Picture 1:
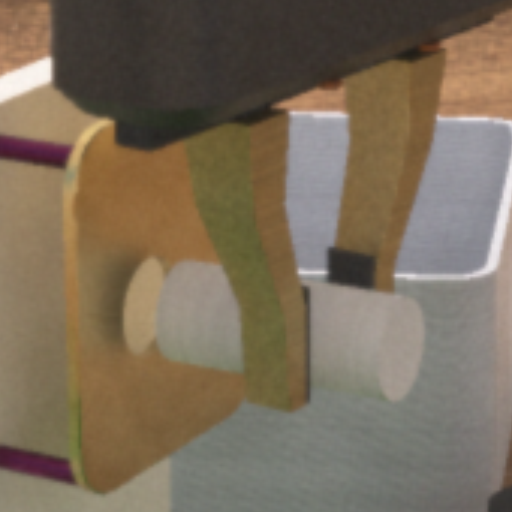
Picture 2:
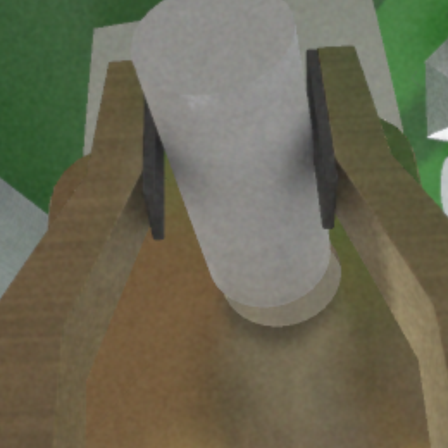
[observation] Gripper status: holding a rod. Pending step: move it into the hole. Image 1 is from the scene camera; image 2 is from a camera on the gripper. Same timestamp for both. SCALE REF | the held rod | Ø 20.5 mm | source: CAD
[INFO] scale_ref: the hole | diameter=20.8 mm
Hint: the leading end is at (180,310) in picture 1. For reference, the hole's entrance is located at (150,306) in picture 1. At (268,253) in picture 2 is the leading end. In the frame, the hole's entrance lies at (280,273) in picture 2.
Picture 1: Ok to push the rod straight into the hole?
No. Shift the rod 1 mm closer to the camera. Then slide it straight in.
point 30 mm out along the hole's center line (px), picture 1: (279,330)
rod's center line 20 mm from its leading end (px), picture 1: (267,325)
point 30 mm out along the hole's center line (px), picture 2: (257,163)
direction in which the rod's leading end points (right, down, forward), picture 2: [0.17, 0.55, 0.81]
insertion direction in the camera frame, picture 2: [0.15, 0.56, 0.82]
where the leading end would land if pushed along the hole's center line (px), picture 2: (273,273)
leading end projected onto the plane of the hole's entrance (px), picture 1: (153,305)
